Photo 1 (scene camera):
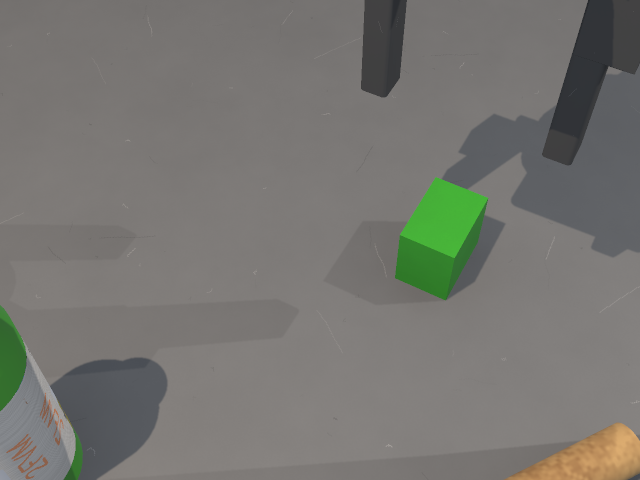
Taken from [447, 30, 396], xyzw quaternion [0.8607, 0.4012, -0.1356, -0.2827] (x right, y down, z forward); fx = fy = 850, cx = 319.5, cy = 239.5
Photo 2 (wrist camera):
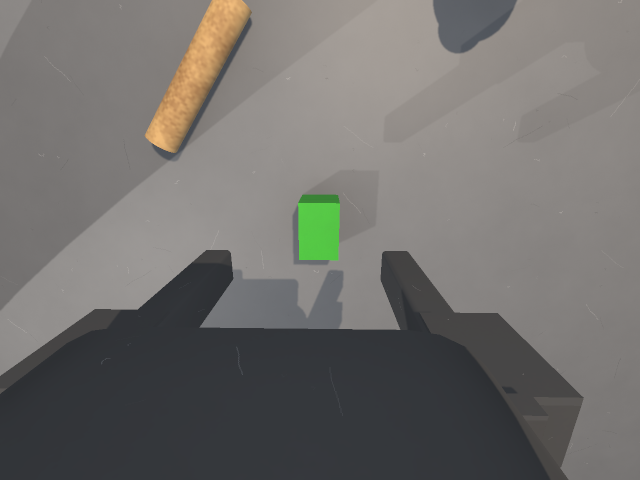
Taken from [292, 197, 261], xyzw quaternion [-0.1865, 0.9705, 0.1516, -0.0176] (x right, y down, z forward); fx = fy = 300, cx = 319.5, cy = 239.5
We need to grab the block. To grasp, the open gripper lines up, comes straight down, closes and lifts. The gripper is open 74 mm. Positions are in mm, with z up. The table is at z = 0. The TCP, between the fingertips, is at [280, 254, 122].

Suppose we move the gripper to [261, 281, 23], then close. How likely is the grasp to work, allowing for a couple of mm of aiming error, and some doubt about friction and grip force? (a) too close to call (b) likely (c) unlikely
a

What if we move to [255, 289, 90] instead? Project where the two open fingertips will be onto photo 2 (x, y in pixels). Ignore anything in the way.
[268, 306] and [383, 307]

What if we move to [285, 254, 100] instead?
[236, 247] and [366, 248]
